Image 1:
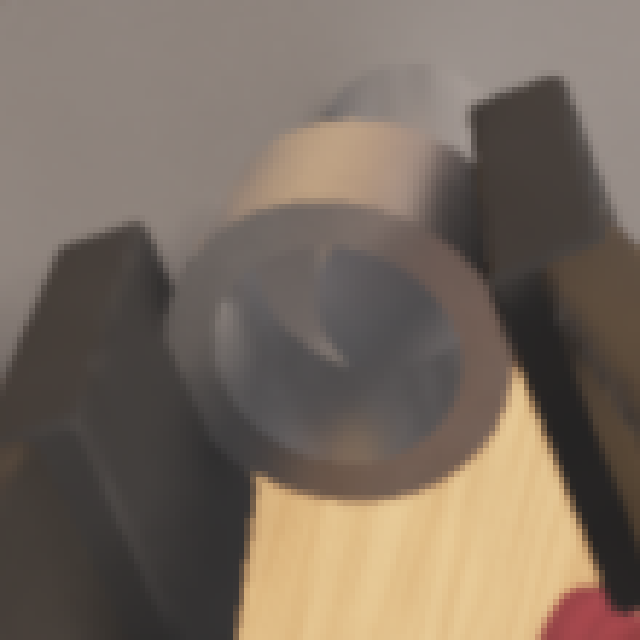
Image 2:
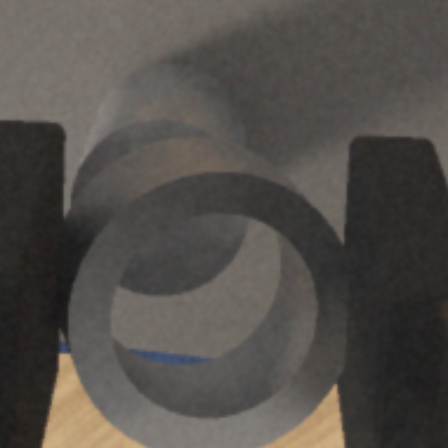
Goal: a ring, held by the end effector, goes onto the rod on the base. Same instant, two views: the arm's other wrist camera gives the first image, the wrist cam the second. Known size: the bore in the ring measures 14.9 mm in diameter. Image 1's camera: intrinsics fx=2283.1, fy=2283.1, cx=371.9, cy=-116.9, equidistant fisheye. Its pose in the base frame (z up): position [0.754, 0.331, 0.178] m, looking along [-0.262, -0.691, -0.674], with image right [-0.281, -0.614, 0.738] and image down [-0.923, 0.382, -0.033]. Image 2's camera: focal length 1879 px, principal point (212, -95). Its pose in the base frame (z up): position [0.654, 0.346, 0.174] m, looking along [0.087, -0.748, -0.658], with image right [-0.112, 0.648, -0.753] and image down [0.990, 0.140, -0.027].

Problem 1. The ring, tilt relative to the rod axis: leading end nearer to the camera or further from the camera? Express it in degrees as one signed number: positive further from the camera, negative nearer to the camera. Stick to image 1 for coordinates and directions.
-3
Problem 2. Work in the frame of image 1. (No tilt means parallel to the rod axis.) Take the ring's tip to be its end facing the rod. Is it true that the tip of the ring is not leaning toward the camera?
No
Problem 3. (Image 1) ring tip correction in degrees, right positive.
-11
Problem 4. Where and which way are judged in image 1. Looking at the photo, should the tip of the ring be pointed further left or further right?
It should be pointed further left.
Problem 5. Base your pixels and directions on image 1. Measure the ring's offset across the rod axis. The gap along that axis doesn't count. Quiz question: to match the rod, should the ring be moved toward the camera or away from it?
Away from it
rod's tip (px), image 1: (423, 296)
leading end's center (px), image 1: (369, 267)
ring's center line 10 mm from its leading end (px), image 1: (340, 346)
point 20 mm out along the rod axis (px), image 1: (439, 448)
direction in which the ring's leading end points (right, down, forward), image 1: [0.17, -0.32, 0.93]
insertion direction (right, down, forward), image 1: [-0.02, -0.27, 0.96]
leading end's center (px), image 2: (185, 270)
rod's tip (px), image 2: (159, 208)
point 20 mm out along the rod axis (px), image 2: (149, 282)
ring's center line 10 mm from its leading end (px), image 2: (211, 311)
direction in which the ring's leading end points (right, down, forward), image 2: [-0.20, -0.10, 0.98]
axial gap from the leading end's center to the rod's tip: 2.2 mm
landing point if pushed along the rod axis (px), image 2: (186, 262)
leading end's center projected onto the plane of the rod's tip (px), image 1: (369, 253)
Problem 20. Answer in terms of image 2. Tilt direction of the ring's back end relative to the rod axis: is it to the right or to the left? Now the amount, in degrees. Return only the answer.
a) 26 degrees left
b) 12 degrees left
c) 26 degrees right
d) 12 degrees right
d
